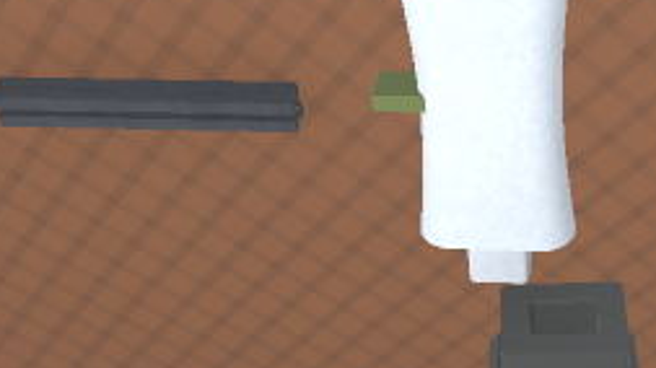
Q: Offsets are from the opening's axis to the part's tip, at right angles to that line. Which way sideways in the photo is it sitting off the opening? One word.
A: left
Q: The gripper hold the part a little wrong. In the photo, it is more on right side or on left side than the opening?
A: Left side
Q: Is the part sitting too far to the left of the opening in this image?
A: Yes
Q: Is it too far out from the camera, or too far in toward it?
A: Too far out from the camera, 7.2 mm.
